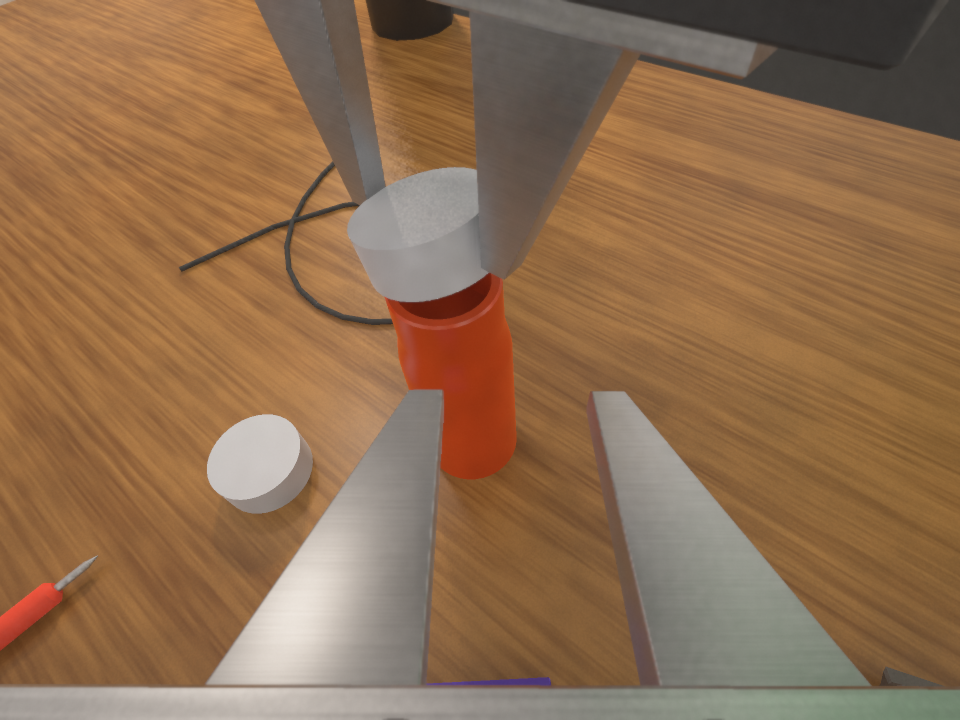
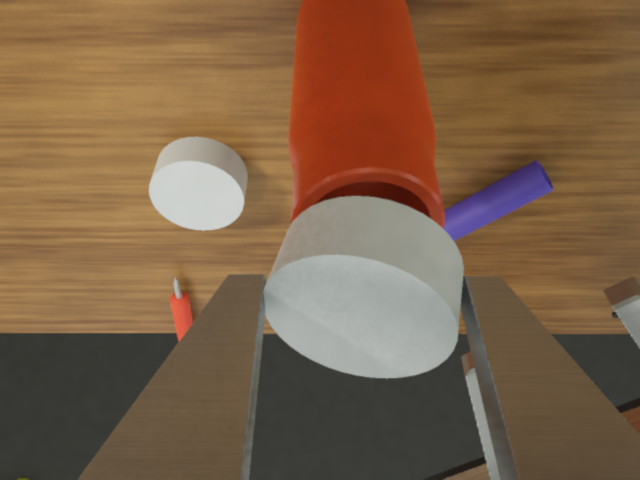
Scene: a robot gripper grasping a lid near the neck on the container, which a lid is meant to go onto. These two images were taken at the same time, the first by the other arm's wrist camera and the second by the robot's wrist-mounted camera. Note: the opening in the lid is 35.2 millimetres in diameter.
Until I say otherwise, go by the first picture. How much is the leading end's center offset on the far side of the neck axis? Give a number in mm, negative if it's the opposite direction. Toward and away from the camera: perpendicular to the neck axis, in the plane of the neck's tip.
0
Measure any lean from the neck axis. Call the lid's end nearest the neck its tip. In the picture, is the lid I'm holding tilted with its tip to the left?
No
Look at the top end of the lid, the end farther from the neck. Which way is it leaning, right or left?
Left
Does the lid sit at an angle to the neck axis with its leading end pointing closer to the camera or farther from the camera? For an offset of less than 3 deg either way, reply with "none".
closer
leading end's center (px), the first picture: (437, 257)
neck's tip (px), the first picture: (442, 282)
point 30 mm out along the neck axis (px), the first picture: (425, 192)
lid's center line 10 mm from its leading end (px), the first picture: (425, 224)
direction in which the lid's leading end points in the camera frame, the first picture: [0.25, 0.69, 0.68]
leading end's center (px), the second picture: (371, 264)
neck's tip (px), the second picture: (367, 229)
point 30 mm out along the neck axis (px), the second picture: (376, 345)
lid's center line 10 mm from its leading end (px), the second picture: (362, 300)
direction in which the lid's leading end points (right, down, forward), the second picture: [0.24, -0.70, 0.67]
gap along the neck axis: 10 mm
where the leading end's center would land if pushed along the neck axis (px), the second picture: (368, 230)
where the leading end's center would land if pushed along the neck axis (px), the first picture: (442, 283)
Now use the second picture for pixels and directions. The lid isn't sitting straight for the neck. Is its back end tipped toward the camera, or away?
Toward
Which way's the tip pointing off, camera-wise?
Away from the camera.
